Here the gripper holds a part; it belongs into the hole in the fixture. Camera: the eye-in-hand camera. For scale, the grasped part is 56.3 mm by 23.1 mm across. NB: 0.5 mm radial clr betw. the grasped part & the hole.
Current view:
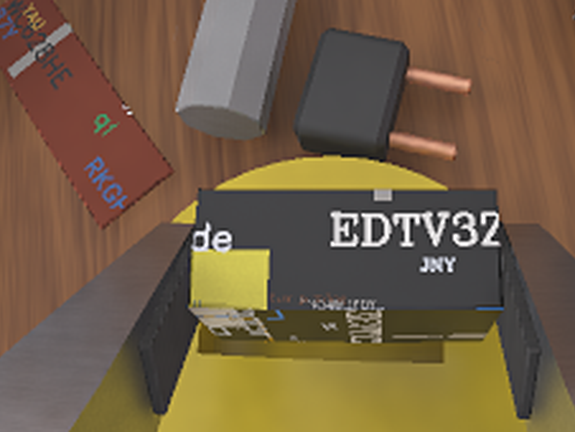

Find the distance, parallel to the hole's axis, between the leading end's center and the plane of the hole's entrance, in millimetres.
Unclear from nearly end-on: about 0 to 14 mm. A look from the side would settle it.

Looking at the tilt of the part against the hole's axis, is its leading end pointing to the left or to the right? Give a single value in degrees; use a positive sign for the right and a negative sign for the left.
-2

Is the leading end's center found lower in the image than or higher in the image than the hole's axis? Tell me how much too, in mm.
higher, 2.5 mm

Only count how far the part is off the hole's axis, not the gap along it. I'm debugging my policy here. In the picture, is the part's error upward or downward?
Upward

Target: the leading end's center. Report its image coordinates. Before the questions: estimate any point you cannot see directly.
x=351, y=291

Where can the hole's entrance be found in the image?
x=320, y=308

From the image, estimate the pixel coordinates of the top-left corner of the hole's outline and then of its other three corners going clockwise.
x=204, y=253, x=445, y=260, x=444, y=363, x=197, y=353

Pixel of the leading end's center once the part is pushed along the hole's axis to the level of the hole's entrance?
x=354, y=297

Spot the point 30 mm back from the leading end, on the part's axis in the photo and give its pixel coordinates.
x=345, y=248

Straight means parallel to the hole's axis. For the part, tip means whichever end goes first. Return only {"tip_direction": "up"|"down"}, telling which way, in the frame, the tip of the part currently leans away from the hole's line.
{"tip_direction": "down"}

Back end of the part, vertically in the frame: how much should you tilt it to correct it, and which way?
6°, down

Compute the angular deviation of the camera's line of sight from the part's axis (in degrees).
15 degrees

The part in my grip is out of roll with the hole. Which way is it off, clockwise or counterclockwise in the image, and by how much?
Counterclockwise, by 2°.

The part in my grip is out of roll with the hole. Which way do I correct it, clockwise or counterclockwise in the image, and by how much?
Clockwise, by 2°.

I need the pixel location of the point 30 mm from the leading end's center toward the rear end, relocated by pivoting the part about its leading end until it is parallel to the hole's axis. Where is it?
x=339, y=264

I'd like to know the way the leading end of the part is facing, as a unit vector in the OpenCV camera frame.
[0.00, 0.41, 0.91]

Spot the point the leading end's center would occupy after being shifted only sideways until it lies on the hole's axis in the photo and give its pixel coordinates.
x=315, y=302

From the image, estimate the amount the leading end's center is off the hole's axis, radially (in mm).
8.2 mm
